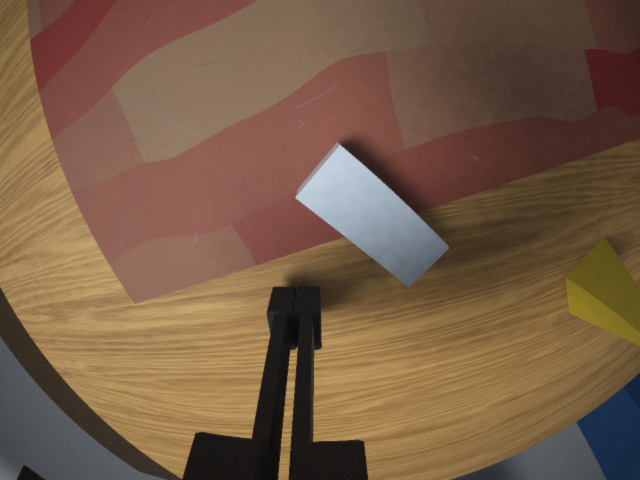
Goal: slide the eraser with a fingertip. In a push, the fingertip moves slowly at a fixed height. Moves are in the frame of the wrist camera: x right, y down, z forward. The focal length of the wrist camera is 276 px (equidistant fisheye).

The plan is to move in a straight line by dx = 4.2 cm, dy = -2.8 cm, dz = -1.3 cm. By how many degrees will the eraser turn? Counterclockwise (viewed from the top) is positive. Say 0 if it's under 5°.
45
